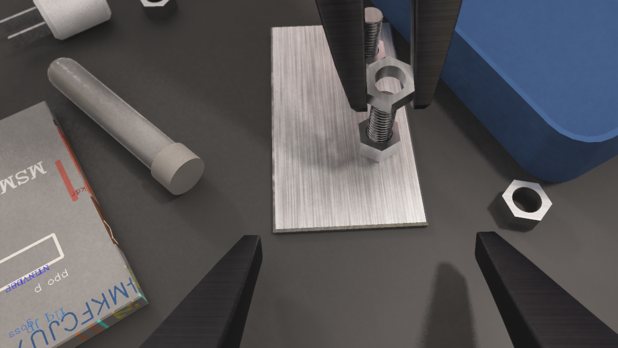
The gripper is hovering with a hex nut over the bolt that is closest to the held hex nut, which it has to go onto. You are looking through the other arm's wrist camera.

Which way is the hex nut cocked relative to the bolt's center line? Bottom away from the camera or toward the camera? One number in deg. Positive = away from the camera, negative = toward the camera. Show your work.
If it were straight, the hex nut would be seen about 41° from end-on
It's seen about 25° from end-on
Its rear end leans 41 - 25 = 16° toward the camera, so its bottom points away from the camera
Answer: 16

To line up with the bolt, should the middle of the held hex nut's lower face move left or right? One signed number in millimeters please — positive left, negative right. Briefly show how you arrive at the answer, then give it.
Bottom at (388, 90), bolt at (385, 100)
Gap along the axis ≈ 4.8 mm
Pushed straight on, it lands at (387, 99)
Its miss has a component of 1.5 px right
Scale that way ≈ 2.73 px/mm
Offset = 1.5 / 2.73 = 0.5 mm
Answer: 0.5
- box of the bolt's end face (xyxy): [372, 90, 398, 110]
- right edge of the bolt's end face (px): (398, 102)
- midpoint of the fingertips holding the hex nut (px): (389, 108)
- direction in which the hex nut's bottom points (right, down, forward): [0.10, 0.27, 0.96]
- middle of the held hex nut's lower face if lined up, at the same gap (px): (386, 91)
